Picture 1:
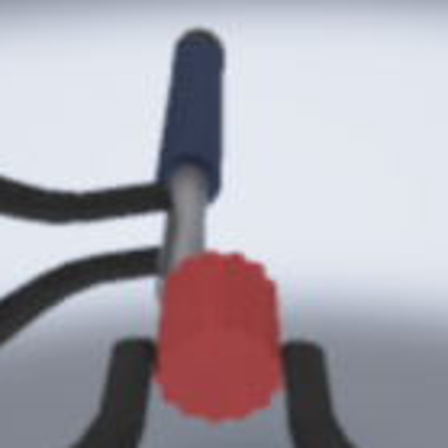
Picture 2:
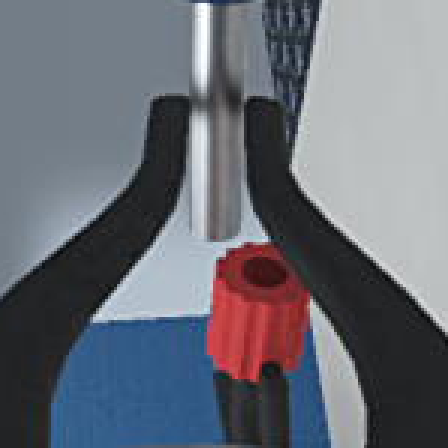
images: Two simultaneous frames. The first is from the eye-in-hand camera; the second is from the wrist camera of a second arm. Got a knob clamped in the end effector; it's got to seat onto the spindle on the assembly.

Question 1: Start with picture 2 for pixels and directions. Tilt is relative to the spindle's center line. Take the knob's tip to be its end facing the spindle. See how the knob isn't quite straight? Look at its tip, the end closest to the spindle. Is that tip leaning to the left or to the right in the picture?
Right
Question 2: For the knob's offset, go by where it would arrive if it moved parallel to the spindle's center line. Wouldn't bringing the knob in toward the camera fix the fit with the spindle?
Yes
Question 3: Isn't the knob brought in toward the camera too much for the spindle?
No
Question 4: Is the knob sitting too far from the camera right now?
Yes
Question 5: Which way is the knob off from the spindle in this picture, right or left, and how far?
Right, 9.0 mm
